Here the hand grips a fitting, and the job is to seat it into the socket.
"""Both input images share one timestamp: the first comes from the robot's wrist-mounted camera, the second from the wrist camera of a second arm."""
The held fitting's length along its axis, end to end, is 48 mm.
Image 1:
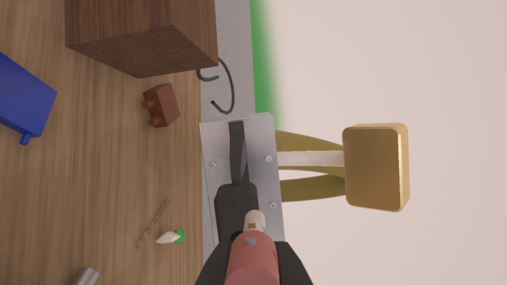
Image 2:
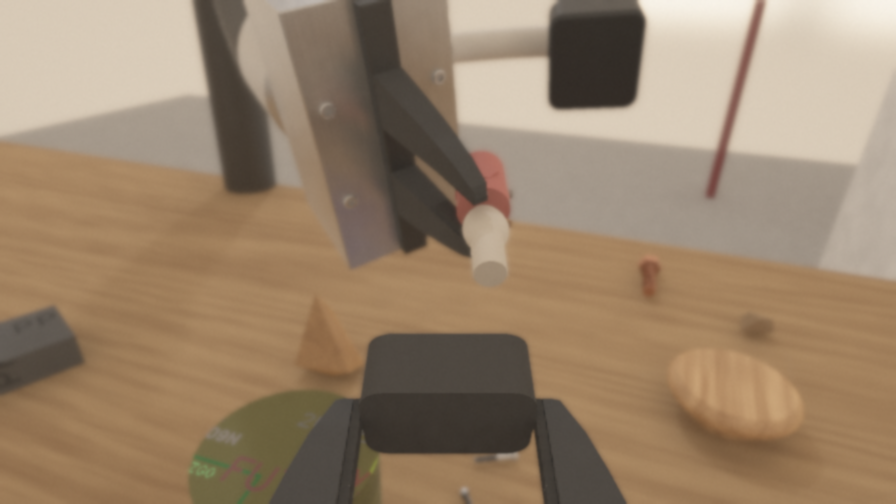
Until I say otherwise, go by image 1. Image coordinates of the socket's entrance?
(239, 240)
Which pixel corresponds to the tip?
(255, 219)
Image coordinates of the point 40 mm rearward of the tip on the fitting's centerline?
(252, 275)
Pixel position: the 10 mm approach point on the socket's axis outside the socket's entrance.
(238, 251)
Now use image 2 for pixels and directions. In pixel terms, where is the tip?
(490, 274)
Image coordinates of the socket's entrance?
(412, 361)
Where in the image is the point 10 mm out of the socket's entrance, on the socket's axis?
(414, 327)
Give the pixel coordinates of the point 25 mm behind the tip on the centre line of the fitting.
(484, 214)
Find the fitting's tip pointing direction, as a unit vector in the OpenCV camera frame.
[0.00, 0.62, -0.79]
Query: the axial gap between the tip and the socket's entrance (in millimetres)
18 mm
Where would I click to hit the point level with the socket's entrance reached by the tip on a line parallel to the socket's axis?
(495, 332)
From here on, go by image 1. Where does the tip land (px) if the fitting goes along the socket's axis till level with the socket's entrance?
(254, 204)
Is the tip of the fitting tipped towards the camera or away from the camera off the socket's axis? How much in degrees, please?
Towards, 0.4 deg
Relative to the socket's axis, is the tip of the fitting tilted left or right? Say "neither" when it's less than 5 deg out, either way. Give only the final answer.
neither
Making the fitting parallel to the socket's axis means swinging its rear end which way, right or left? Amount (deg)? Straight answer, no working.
Right, 1.8 deg
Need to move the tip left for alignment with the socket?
Yes
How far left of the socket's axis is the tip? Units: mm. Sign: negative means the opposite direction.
-7
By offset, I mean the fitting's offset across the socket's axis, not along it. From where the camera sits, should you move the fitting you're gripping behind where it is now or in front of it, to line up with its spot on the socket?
Behind
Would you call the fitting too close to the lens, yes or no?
Yes
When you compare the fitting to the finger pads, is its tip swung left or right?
Right
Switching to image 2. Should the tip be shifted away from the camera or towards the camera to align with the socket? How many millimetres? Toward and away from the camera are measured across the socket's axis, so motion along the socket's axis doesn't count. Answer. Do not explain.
Away, 9 mm
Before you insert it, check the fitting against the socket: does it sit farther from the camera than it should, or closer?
Closer
